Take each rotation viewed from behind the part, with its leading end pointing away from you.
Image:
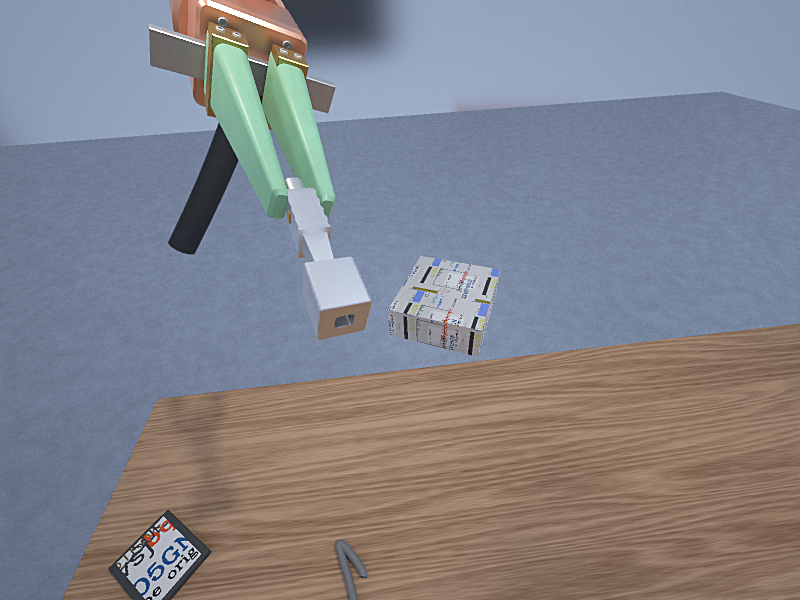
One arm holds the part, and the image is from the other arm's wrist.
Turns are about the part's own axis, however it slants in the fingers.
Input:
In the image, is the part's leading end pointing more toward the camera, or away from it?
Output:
Toward

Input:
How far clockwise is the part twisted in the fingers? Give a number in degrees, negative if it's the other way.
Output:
12.6

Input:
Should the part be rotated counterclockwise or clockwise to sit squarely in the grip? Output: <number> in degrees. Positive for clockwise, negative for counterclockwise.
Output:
-12.6
